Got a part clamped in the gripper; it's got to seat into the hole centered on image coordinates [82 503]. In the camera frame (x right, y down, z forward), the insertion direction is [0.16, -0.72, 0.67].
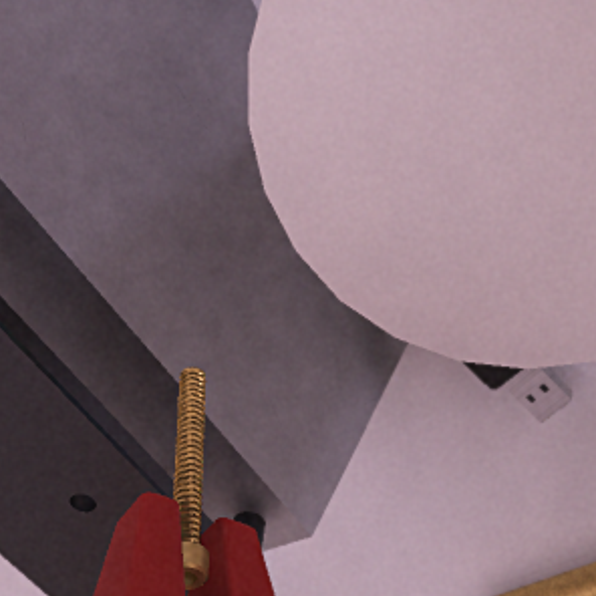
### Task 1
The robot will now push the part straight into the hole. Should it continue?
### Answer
Not yet. Swing the part's tail end 7° left and 2° towards the camera, pivoting on its tip. Shift the part 9.0 mm left and 28.3 mm away from the camera. Then push it straight in.
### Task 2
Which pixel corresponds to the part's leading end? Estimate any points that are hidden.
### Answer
[192, 375]
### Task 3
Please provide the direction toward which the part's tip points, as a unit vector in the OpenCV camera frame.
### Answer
[0.04, -0.77, 0.63]
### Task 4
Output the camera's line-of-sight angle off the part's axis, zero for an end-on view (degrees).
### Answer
47
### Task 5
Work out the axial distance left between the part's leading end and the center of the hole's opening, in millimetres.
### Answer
1.2
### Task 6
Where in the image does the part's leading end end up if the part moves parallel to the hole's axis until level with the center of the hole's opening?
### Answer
[194, 367]
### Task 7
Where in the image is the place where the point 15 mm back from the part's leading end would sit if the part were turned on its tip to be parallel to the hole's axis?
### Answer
[171, 474]
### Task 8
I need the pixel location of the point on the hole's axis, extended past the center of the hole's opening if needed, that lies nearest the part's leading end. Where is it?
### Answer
[80, 510]
